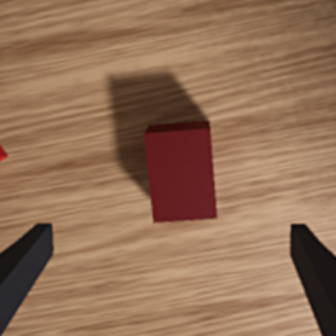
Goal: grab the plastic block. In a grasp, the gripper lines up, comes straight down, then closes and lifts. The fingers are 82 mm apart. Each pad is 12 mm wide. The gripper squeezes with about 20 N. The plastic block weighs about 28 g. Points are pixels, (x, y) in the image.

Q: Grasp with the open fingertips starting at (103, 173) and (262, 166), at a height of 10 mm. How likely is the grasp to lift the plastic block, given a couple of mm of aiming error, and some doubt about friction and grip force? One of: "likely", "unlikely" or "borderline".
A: likely
